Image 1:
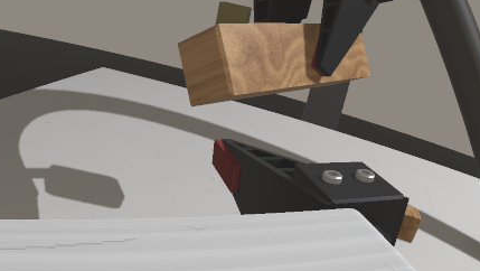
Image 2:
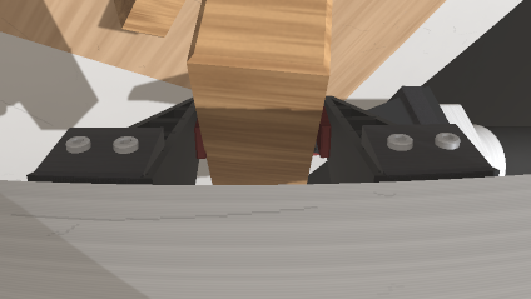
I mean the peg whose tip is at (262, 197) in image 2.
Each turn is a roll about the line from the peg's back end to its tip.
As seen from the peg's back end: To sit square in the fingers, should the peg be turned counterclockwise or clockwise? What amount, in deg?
Counterclockwise, 7°
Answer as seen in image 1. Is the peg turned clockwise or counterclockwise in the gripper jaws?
Counterclockwise
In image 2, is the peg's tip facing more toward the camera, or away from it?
Away
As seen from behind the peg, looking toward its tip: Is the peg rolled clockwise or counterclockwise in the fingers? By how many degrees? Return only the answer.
Clockwise, 7°
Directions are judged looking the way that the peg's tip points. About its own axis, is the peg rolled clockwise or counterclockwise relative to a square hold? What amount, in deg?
Clockwise, 7°
